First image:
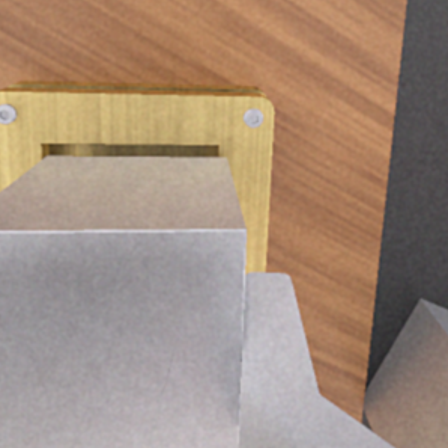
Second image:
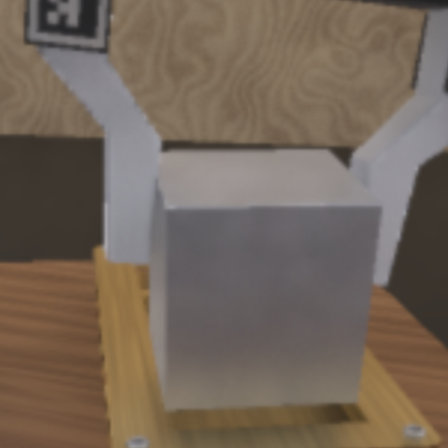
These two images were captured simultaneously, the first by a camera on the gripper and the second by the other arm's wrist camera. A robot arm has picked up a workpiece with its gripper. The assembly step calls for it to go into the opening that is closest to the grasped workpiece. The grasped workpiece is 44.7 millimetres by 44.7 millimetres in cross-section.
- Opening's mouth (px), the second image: (254, 386)
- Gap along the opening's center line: 5.8 mm
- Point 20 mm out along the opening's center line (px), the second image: (257, 310)
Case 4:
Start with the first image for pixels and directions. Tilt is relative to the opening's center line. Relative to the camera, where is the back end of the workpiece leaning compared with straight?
Toward the camera
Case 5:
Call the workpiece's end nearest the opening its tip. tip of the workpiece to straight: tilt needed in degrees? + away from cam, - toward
-5°
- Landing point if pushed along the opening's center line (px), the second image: (244, 384)
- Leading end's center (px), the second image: (245, 363)
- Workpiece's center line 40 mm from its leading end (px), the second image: (254, 206)
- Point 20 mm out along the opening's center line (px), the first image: (120, 266)
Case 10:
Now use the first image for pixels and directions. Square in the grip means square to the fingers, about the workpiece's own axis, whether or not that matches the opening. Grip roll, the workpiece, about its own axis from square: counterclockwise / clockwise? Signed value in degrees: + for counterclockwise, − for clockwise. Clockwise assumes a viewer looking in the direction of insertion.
1
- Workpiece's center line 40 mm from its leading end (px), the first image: (110, 338)
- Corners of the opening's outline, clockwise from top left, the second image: (156, 356), (320, 350), (369, 422), (173, 430)
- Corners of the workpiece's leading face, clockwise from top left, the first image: (47, 156), (226, 157), (222, 320), (50, 325)
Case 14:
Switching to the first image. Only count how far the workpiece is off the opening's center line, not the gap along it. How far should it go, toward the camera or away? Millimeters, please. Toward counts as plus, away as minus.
+1.0 mm
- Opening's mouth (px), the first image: (132, 225)
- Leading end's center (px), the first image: (138, 241)
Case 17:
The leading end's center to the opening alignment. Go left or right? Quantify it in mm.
Left, 2.5 mm
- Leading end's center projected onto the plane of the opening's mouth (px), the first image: (140, 231)
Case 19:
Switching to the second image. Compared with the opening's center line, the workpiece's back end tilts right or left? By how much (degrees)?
Right, 1°
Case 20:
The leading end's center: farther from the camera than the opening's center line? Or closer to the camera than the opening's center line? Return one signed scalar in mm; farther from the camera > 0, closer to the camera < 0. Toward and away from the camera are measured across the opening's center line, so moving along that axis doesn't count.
1.1
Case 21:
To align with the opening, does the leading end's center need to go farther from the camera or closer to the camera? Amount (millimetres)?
Closer, 1.1 mm
